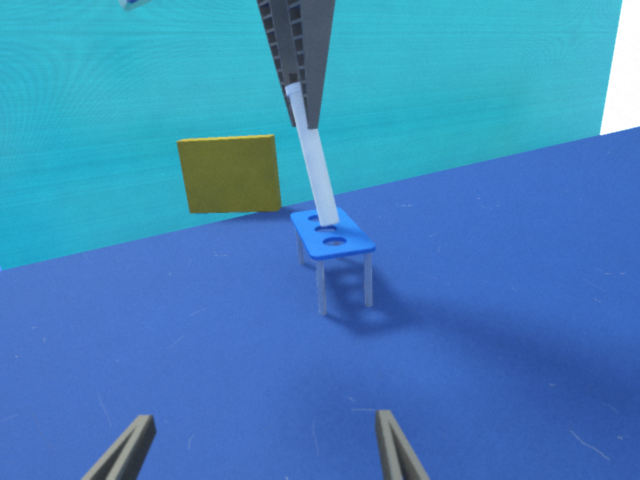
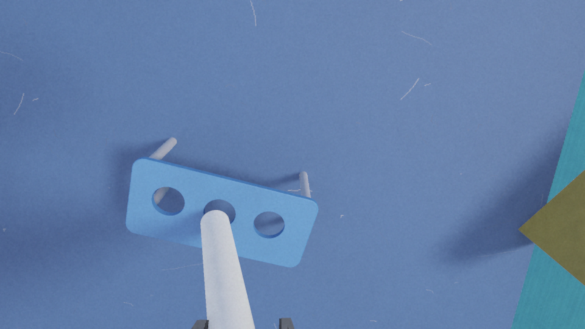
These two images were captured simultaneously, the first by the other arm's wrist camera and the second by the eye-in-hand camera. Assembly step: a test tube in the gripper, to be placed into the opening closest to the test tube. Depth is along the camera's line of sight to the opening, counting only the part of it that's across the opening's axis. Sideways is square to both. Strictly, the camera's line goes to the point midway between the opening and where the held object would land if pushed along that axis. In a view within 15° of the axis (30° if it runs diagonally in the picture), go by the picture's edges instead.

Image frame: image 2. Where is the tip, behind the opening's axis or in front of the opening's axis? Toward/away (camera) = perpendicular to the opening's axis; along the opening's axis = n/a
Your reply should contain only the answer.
behind

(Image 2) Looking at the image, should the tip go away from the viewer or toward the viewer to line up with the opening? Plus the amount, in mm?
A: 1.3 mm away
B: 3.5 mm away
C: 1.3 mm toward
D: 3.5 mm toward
D

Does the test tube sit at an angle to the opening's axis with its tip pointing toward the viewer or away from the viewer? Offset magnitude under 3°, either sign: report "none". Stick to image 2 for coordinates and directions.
away
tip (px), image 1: (330, 224)
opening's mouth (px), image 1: (325, 228)
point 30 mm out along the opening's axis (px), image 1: (323, 188)
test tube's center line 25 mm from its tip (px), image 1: (322, 190)
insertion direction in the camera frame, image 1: [0.06, 0.94, 0.34]
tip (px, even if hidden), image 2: (214, 221)
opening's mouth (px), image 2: (219, 213)
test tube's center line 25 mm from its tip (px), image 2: (219, 248)
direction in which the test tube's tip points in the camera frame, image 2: [-0.28, -0.31, 0.91]
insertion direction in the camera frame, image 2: [-0.02, -0.37, 0.93]
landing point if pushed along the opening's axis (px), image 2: (216, 218)
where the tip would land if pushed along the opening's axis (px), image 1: (330, 228)

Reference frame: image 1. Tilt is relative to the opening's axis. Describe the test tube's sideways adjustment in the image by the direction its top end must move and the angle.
Right, 10°

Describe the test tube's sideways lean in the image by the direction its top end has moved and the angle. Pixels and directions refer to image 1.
Left, 10°

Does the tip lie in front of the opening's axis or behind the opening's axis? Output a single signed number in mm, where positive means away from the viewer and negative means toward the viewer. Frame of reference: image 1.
-0.4

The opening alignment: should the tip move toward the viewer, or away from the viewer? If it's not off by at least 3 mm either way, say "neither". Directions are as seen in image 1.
neither
